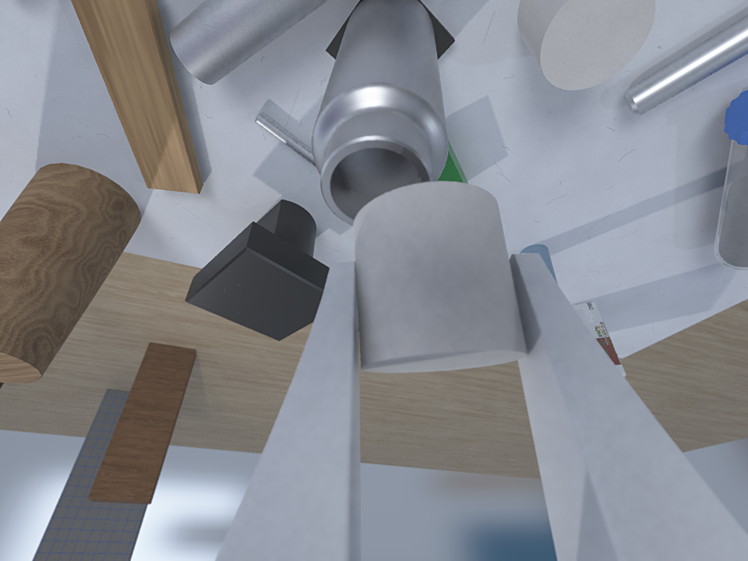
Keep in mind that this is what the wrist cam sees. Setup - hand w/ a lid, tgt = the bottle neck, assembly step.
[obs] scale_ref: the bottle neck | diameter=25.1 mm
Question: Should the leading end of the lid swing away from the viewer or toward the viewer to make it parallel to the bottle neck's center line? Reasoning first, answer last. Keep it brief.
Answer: If it were straight, the lid would be seen about 41° from end-on
It's seen about 63° from end-on
Its rear end leans 63 - 41 = 22° away from the viewer, so its leading end points toward the viewer
=> away

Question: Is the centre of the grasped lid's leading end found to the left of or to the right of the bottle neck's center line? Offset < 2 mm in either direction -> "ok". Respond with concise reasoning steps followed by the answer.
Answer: Leading end at [424, 221], bottle neck at [375, 190]
Gap along the axis ≈ 6.0 mm
Pushed straight on, it lands at [423, 204]
Its miss has a component of 48.1 px to the right
Scale that way ≈ 4.44 px/mm
Offset = 48.1 / 4.44 = 10.8 mm
=> right

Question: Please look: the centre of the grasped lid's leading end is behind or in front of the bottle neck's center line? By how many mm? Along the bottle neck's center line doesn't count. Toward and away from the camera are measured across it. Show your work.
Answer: Leading end at [424, 221], bottle neck at [375, 190]
Gap along the axis ≈ 6.0 mm
Pushed straight on, it lands at [423, 204]
Its miss has a component of 14.1 px away from the viewer
Scale that way ≈ 3.64 px/mm
Offset = 14.1 / 3.64 = 3.9 mm
=> behind, 3.9 mm

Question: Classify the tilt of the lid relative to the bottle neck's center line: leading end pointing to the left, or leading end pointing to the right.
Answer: left
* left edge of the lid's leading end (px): [353, 227]
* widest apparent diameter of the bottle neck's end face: 108 px
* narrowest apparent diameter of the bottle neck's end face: 91 px
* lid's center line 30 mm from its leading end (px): [440, 360]
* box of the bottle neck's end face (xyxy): [322, 139, 430, 230]
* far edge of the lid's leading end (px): [417, 250]
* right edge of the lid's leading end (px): [495, 215]
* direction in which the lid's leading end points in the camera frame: [-0.06, -0.95, 0.32]
